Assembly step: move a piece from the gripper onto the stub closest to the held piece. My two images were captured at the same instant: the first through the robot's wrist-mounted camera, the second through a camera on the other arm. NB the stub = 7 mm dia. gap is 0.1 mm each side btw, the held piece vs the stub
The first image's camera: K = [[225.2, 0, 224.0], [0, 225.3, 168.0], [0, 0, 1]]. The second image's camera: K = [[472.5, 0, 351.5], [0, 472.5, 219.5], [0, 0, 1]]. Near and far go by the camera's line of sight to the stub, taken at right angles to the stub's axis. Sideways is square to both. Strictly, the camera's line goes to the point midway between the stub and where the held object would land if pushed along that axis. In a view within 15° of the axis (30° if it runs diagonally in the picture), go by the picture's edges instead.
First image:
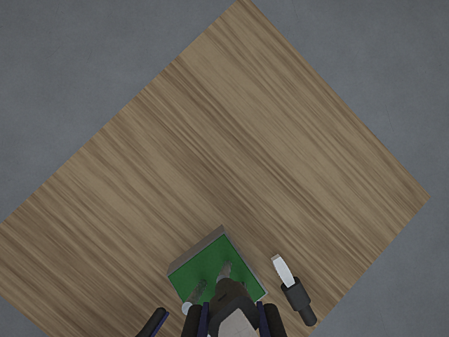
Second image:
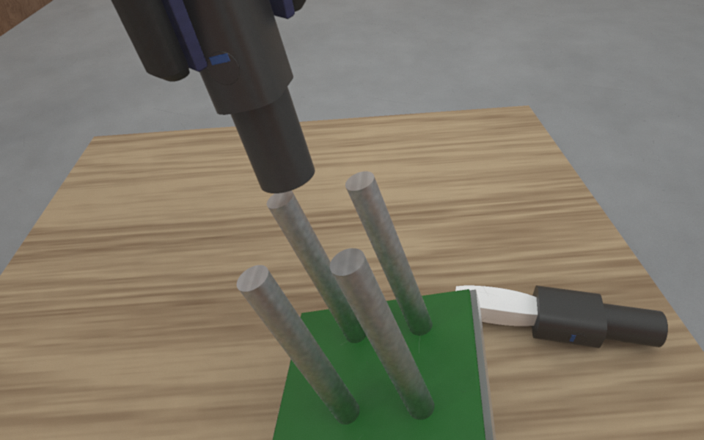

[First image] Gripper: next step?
Tilt the piece's tail end 8 deg to the left, pivoting on its leading end. Shift the piece 3 mm to the left and 3 mm toward the top of the picture. Then guide it straight on.
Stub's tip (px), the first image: (222, 281)
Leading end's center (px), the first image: (226, 290)
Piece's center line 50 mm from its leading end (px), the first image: (236, 331)
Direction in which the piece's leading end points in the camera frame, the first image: [-0.07, 0.23, 0.97]
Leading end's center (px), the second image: (288, 178)
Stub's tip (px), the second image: (279, 198)
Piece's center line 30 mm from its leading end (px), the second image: (240, 49)
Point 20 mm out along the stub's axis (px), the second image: (240, 128)
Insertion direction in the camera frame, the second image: [0.34, 0.73, 0.60]
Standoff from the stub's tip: 5 mm
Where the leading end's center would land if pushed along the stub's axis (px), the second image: (296, 194)
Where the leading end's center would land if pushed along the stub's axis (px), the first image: (226, 287)
